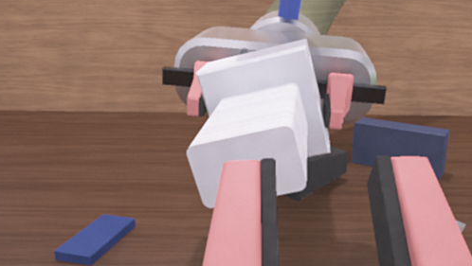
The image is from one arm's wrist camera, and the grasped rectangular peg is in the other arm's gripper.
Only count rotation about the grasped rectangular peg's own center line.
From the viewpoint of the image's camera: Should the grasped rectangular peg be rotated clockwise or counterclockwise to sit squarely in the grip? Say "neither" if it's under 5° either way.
Clockwise

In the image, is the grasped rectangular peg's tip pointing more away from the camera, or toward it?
Toward

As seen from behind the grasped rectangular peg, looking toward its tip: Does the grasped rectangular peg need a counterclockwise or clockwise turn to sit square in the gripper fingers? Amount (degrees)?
Counterclockwise, 18°
